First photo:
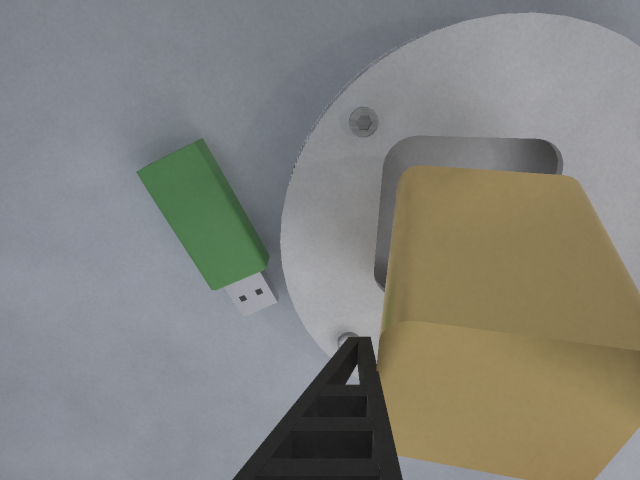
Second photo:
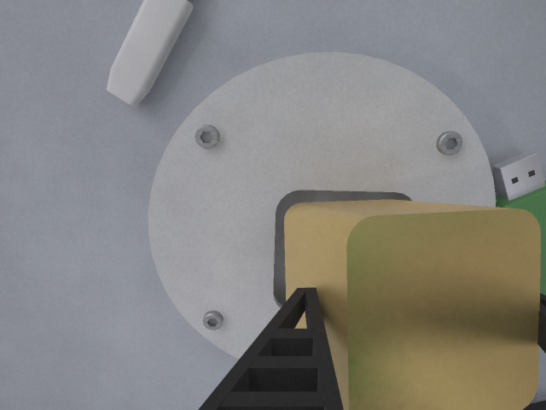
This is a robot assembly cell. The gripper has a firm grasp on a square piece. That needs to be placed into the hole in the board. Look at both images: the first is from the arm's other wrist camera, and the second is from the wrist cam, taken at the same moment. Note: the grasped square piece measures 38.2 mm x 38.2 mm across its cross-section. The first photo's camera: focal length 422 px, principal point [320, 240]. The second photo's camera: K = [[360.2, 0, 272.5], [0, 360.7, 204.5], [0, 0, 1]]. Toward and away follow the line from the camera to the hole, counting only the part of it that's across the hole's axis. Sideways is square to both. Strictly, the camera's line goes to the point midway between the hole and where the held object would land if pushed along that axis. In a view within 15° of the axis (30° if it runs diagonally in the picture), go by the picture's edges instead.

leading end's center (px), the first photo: [473, 241]
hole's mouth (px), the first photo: [463, 224]
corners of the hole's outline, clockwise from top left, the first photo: [385, 134], [570, 139], [529, 300], [371, 296]
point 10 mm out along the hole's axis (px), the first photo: [477, 239]
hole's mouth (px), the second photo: [342, 256]
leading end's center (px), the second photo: [347, 265]
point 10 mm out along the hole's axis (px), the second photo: [348, 272]
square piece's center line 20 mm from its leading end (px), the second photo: [381, 283]
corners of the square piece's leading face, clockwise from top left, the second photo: [283, 203], [405, 198], [406, 321], [286, 335]
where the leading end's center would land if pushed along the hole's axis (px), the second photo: [342, 252]
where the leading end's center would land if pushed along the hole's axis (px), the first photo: [462, 228]
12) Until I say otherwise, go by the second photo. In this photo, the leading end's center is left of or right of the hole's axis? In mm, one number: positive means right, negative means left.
0.5
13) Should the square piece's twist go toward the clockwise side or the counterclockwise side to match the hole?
clockwise
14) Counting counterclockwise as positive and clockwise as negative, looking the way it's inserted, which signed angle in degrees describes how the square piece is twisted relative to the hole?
2°
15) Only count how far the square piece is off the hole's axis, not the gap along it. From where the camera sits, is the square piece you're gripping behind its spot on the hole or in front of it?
In front
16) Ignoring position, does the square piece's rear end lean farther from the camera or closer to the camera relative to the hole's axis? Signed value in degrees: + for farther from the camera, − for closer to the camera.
-10
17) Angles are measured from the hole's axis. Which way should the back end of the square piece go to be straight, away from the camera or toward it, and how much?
Away from the camera, 10 degrees.
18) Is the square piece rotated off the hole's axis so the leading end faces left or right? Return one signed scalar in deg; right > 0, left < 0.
-17
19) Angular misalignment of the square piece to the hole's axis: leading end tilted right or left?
left
